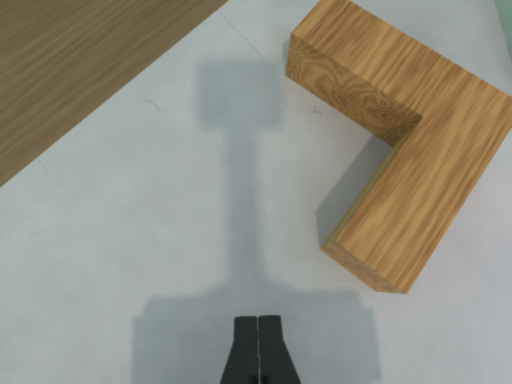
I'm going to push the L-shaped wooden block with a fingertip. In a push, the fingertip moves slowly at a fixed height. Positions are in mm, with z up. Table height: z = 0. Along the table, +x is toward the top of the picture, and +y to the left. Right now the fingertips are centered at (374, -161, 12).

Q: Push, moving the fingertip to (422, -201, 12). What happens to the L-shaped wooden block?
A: It slides along with almost no turn.

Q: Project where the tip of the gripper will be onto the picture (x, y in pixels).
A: (353, 197)

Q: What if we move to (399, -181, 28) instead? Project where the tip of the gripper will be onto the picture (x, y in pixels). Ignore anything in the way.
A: (314, 251)

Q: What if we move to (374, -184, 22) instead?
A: (324, 326)
